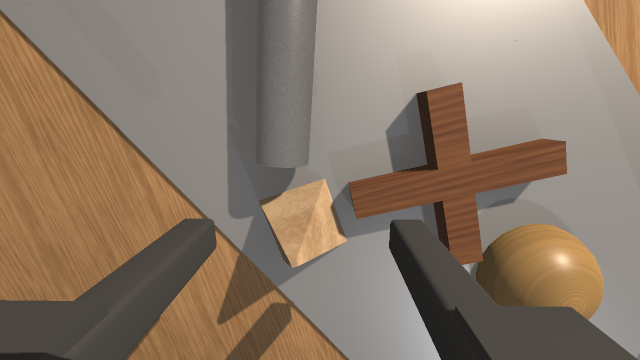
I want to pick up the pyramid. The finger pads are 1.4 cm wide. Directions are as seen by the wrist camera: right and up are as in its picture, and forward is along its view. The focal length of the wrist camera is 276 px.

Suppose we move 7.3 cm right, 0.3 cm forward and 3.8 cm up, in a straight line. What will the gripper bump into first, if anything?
Nothing
